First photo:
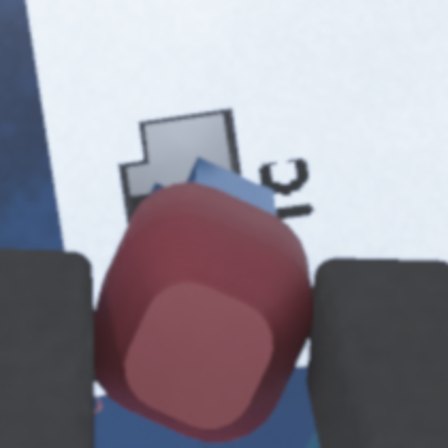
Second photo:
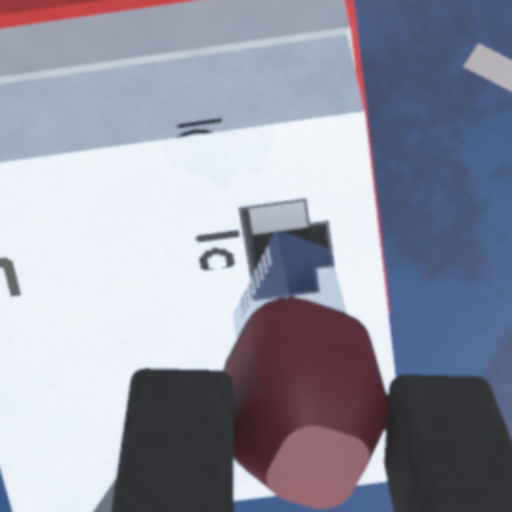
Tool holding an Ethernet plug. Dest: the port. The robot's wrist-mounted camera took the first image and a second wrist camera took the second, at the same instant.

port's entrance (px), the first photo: x=196, y=190
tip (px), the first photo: x=205, y=237
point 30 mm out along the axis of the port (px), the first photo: x=214, y=276
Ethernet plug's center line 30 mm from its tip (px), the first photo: x=199, y=344
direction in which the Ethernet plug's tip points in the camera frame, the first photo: [0.06, -0.12, 0.99]
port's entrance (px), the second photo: x=279, y=250
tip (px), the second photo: x=280, y=280
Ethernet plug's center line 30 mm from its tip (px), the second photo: x=314, y=449
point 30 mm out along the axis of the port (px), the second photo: x=292, y=405
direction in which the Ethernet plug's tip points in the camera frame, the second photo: [-0.08, -0.47, 0.88]
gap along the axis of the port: 1.0 cm
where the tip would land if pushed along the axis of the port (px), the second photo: x=277, y=236
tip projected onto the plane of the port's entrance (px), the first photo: x=200, y=212

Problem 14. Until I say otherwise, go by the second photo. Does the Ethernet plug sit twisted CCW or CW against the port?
It sits twisted 33° CW.

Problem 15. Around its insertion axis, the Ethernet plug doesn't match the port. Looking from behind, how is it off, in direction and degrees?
Clockwise by 33°

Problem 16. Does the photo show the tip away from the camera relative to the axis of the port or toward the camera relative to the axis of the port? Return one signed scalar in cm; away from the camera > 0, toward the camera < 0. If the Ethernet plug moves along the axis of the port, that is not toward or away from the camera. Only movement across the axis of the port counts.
-0.2

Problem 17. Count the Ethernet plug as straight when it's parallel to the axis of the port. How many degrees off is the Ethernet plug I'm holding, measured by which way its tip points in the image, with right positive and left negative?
-3°
